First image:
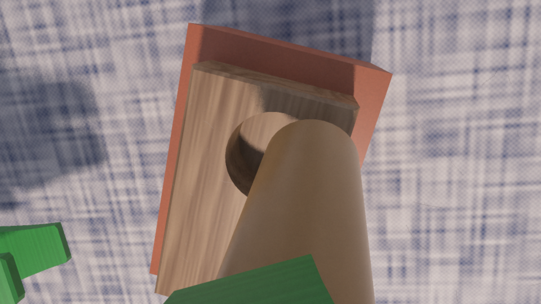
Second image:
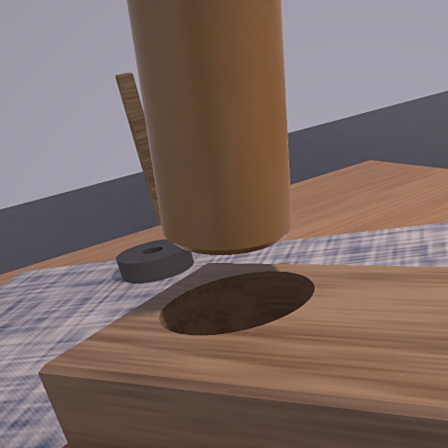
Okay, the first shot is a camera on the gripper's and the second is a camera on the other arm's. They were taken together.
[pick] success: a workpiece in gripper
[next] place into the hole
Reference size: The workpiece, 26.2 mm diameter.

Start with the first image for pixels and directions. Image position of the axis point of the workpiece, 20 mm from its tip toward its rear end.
(306,199)

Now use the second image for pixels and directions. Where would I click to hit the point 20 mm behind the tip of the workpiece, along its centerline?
(218,134)

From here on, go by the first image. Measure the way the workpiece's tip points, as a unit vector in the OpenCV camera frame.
[0.16, -0.44, 0.88]

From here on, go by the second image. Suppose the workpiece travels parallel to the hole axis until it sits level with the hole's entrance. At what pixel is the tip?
(240,278)

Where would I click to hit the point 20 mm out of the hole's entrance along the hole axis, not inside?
(212,200)

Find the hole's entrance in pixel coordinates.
(237,300)

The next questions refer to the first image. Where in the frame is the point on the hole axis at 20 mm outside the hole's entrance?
(264,184)

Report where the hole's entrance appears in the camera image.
(273,160)

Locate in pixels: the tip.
(311,160)

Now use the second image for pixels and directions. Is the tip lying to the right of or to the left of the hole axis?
Right

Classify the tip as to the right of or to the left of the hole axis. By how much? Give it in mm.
Right, 1.5 mm

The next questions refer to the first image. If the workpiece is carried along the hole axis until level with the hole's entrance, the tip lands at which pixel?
(312,150)

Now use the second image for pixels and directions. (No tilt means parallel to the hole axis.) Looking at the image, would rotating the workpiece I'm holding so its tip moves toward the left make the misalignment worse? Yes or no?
Yes

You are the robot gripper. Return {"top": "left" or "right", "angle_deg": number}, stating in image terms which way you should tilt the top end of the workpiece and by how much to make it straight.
{"top": "left", "angle_deg": 8}

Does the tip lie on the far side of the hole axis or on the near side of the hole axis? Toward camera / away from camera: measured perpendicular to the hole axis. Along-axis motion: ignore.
Far side

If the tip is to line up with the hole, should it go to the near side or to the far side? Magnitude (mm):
Near side, 12.5 mm

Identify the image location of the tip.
(229,233)

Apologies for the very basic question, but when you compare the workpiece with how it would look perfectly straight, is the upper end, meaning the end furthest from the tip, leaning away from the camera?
No

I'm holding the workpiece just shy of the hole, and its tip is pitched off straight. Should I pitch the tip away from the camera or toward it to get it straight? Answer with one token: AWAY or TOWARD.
TOWARD

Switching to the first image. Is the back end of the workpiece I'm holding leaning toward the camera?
No.

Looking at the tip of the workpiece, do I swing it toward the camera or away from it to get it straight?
Away
